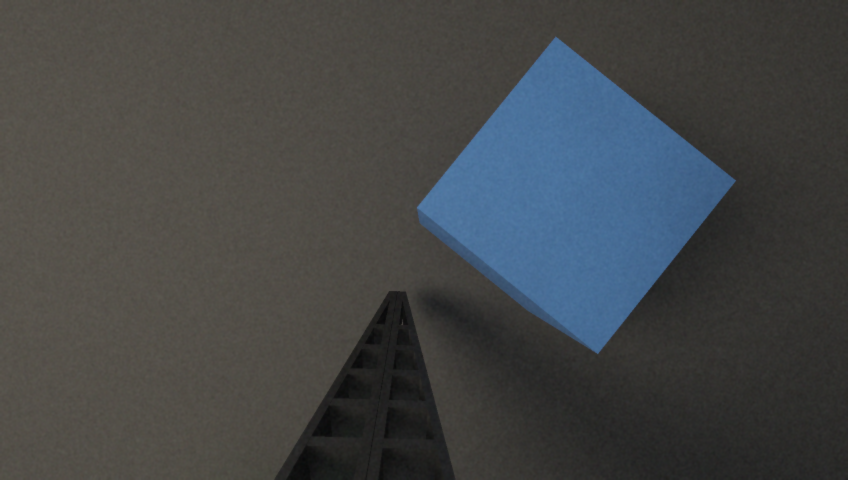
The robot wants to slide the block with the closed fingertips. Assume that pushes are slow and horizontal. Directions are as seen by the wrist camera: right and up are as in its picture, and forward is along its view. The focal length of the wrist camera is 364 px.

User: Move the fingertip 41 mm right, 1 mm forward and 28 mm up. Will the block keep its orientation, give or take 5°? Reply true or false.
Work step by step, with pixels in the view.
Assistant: The push goes from (397, 299) to (498, 230).
In the view, it goes mostly right.
The center of mass is at (538, 207). Projected to the push's height, it's at (524, 211).
The push's line passes through the center of mass.
Pushing right, through the center of mass, slides it with almost no turn.
Answer: true

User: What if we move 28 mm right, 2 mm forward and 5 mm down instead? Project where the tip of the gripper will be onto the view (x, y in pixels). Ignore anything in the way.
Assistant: (465, 310)

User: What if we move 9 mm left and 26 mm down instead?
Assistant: (376, 364)
